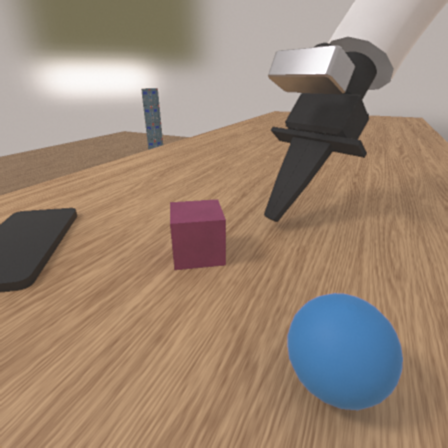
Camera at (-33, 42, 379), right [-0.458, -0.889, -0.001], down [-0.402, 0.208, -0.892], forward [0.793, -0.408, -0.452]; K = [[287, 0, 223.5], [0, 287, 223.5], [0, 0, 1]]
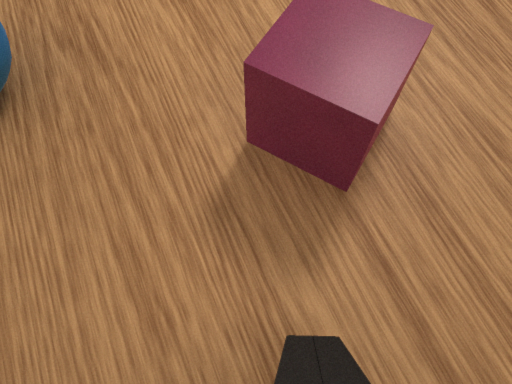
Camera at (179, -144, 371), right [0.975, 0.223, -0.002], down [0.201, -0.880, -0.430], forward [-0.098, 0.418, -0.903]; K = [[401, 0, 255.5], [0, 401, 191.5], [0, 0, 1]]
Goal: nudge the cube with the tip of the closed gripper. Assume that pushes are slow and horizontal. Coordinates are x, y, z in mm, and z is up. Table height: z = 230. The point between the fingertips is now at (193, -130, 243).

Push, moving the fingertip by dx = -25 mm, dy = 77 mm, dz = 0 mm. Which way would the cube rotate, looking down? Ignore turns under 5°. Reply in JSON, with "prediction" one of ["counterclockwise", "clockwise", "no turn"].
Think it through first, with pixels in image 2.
The push goes from (311, 345) to (281, 121).
In image 2, it goes mostly up.
The center of mass is at (329, 90). Projected to the push's height, it's at (325, 106).
The push's line passes left of the center of mass.
Pushing up, left of the center of mass, turns it clockwise.
Answer: {"prediction": "clockwise"}

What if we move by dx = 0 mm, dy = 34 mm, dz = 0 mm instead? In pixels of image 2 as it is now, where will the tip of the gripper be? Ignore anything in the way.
(328, 240)

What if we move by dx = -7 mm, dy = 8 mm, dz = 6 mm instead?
(294, 312)

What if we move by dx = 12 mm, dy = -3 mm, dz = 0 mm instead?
(349, 366)
